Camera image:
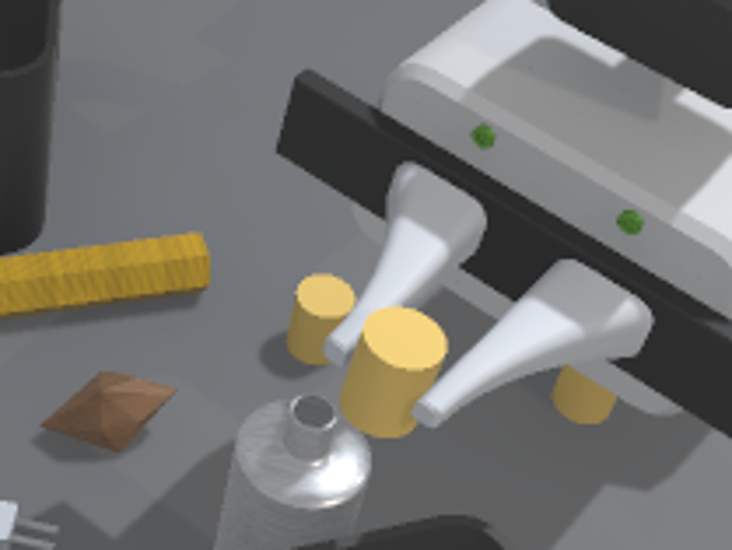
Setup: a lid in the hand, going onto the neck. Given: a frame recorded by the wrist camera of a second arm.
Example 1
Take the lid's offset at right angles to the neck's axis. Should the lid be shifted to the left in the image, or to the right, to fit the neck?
It should be shifted to the left.

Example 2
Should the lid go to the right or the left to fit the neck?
It should go to the left.

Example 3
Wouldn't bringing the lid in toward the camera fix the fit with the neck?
No

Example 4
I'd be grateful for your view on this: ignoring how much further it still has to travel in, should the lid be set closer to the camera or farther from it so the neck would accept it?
farther
